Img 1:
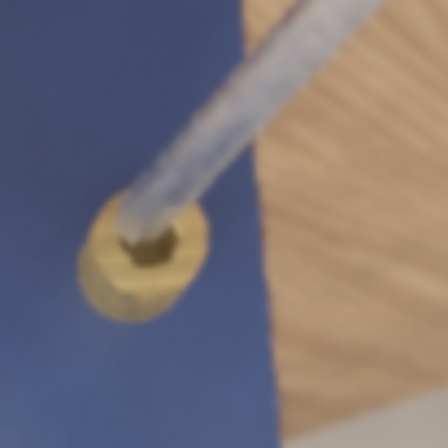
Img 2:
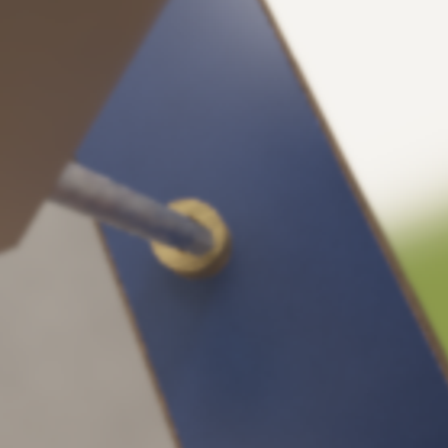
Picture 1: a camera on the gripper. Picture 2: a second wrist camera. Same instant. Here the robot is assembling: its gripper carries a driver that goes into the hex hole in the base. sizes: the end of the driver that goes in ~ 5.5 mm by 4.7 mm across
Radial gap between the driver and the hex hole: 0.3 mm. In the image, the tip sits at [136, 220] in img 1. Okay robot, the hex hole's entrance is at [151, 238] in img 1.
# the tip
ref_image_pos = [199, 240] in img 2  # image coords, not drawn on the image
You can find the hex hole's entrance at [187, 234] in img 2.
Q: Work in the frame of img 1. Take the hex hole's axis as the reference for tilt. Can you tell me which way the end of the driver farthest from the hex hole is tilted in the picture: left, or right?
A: Right

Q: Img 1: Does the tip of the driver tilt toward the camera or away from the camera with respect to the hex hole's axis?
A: Toward

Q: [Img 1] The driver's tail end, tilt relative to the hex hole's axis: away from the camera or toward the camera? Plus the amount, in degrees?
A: Away, 6°

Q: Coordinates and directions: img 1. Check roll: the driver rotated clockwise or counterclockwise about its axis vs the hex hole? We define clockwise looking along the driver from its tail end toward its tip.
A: Counterclockwise

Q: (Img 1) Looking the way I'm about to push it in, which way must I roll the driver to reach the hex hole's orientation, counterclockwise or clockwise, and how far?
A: Clockwise, 13°.

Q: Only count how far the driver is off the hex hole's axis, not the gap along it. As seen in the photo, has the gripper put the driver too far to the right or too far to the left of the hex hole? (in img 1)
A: It has put it too far to the left.

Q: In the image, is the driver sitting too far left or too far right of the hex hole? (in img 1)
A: Left
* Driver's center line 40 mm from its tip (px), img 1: [313, 28]
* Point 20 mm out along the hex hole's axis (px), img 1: [200, 156]
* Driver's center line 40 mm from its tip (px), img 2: [94, 196]
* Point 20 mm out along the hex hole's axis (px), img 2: [158, 203]
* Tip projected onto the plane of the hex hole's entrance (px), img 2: [199, 241]
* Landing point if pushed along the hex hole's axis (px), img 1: [135, 222]

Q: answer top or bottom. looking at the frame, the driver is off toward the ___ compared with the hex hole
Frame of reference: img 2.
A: bottom

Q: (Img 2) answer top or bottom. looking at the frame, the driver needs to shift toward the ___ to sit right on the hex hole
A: top
